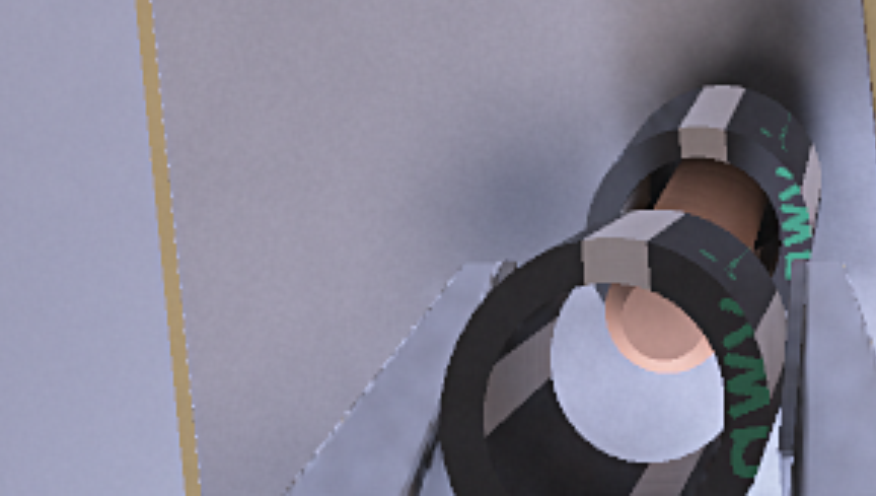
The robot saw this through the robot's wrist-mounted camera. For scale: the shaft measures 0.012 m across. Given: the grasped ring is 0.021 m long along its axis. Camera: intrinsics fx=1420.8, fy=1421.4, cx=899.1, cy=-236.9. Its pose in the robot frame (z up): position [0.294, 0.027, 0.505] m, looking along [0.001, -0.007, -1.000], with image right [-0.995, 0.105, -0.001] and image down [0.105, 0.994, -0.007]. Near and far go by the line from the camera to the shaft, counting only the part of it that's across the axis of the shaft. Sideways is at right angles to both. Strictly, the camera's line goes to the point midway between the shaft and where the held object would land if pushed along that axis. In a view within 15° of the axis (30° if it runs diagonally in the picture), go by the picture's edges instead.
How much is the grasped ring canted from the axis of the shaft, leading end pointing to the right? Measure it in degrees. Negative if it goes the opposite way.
4
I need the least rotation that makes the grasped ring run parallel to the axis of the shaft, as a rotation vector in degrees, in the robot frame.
[-11, 1, 0]
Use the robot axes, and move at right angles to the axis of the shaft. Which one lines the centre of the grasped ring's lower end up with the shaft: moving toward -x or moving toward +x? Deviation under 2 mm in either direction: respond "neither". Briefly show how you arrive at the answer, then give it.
Move to the right ≈ -0.3 mm, along [-0.87, 0.49, 0.00]
Move further from the camera ≈ -0.8 mm, along [0.49, 0.87, 0.00]
x: -0.3 × -0.87 + -0.8 × 0.49 = -0.1 mm
Answer: neither
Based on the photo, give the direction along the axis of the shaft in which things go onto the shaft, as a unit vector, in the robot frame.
[0.00, 0.00, -1.00]
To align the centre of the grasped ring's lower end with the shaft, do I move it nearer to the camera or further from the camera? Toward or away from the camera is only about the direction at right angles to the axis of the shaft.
Nearer
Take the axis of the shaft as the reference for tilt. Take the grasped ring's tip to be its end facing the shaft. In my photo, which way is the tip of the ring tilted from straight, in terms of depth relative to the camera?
Away from the camera
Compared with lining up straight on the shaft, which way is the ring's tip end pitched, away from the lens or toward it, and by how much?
Away from the lens, 10°
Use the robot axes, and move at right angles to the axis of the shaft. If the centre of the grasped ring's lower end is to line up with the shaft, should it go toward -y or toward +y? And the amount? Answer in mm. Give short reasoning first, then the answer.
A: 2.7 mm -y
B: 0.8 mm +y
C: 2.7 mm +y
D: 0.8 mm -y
Move to the right ≈ -0.3 mm, along [-0.87, 0.49, 0.00]
Move further from the camera ≈ -0.8 mm, along [0.49, 0.87, 0.00]
y: -0.3 × 0.49 + -0.8 × 0.87 = -0.8 mm
Answer: D
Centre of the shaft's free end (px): [664, 318]
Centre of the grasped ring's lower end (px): [651, 353]
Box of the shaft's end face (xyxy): [621, 276, 706, 360]
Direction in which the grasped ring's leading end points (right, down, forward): [0.00, 0.20, 0.98]
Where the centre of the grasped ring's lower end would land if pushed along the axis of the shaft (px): [663, 327]
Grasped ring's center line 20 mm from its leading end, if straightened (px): [605, 460]
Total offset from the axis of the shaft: 0.9 mm
